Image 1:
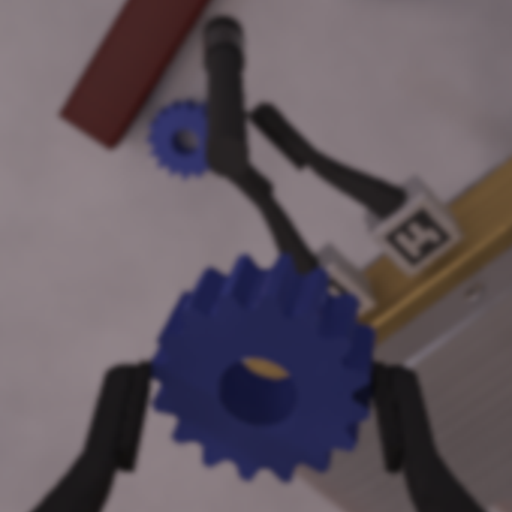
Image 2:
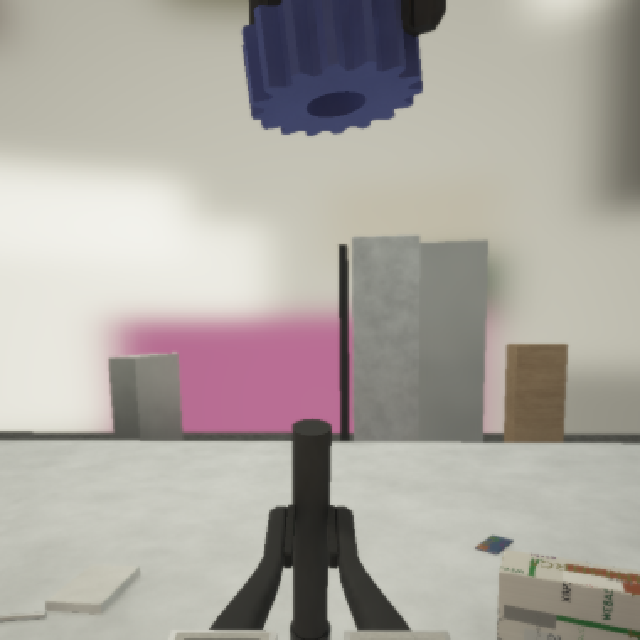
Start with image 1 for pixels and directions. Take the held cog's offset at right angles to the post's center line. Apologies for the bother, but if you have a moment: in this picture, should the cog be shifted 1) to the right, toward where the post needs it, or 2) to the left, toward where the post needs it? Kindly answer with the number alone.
2
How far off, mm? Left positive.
-5.6 mm
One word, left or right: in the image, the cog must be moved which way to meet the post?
left
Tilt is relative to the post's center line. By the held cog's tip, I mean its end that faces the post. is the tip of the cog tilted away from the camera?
yes
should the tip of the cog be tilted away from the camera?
no
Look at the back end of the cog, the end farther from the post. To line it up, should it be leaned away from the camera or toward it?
Away
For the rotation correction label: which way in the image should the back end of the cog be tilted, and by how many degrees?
Right, 13.2°
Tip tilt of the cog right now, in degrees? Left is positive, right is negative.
-13.2°
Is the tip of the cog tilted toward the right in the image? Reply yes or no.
yes
